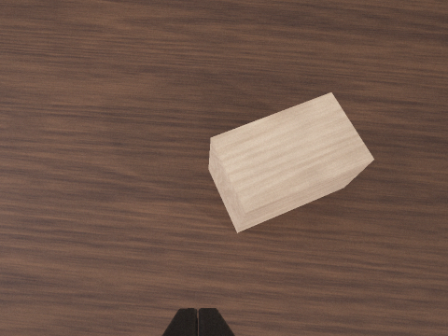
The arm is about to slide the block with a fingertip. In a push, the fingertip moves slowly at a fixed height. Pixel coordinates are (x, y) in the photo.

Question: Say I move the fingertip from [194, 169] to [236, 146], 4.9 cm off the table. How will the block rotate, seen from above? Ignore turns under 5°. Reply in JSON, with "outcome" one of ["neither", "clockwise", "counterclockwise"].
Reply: {"outcome": "clockwise"}
